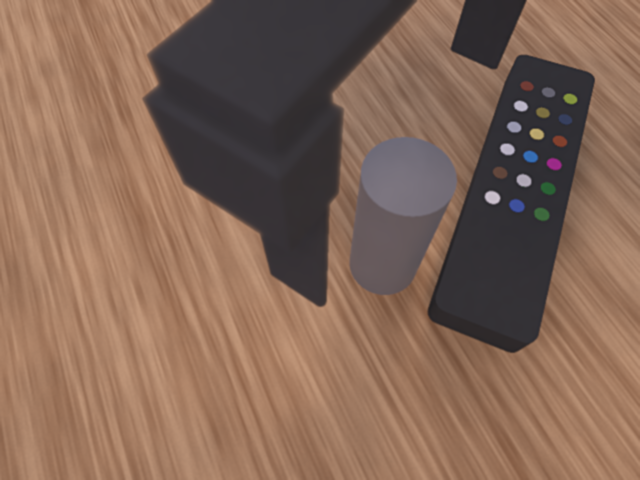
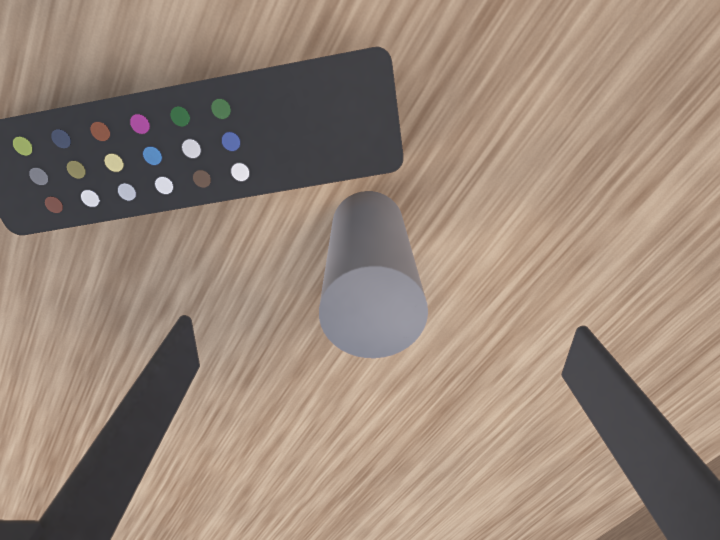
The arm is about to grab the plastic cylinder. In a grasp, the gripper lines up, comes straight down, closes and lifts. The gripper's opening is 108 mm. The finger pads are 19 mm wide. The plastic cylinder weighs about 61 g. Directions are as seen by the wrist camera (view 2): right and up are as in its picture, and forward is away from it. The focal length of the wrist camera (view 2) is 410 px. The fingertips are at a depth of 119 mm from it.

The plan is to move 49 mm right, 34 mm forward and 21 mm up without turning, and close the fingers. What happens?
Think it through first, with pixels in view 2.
Open fingertips: [364, 270] and [652, 278]
Their height above the table: 48 mm
Way in: a finger hits the plastic cylinder at [361, 315].
Answer: A finger hits the plastic cylinder on the way in.

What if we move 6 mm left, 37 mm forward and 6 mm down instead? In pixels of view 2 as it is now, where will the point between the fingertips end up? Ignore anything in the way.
[362, 344]

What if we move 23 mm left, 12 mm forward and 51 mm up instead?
[308, 180]

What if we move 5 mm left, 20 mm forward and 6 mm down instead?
[365, 354]

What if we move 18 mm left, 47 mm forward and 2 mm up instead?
[333, 321]

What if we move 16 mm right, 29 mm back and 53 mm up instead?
[464, 131]

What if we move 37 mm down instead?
[383, 475]
